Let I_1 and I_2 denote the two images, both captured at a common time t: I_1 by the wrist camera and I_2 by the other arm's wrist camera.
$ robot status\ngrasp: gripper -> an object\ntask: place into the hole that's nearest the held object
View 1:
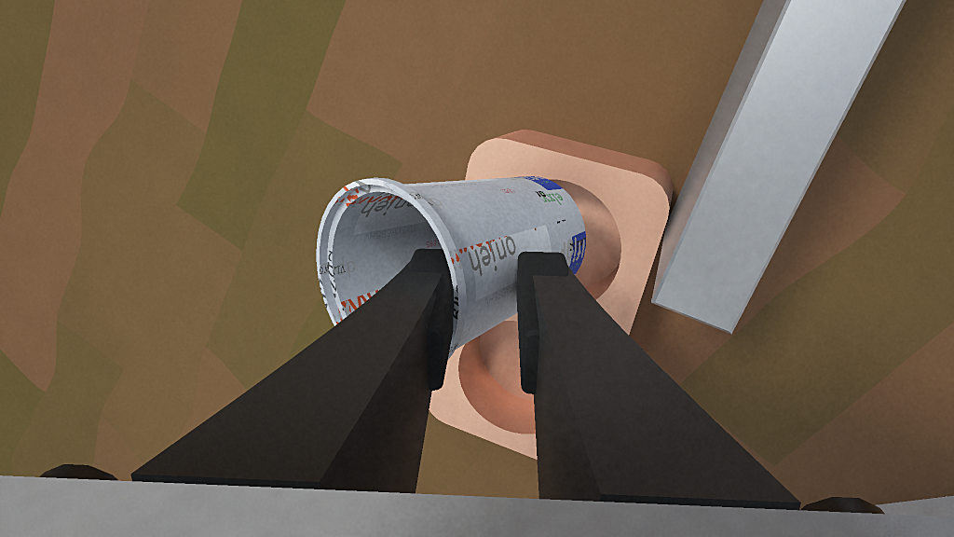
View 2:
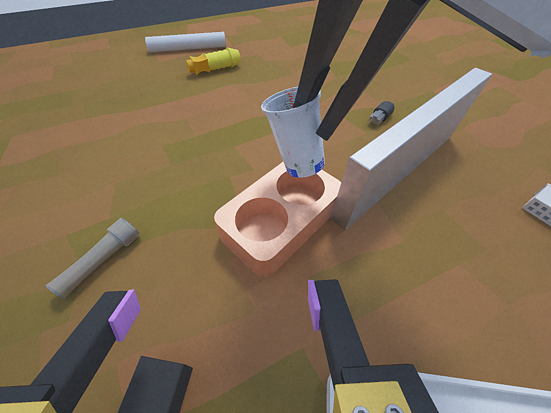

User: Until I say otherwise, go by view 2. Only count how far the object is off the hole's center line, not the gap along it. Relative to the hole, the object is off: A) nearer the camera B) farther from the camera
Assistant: B
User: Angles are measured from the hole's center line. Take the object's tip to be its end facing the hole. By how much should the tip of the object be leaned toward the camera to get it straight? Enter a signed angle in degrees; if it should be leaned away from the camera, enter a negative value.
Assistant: -9°
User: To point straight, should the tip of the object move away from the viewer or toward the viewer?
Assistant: away
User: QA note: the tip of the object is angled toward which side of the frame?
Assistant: Right
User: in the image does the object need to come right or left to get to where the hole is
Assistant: left
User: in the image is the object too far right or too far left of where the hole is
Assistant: too far right
